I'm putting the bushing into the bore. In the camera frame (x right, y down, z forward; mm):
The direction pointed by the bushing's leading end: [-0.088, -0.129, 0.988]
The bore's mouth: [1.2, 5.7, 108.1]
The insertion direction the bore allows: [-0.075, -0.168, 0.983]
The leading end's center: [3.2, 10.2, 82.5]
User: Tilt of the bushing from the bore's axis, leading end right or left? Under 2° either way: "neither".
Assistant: neither
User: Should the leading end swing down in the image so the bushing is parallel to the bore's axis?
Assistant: No
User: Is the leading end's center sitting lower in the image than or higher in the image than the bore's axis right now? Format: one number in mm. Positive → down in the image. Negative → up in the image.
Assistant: 0.1
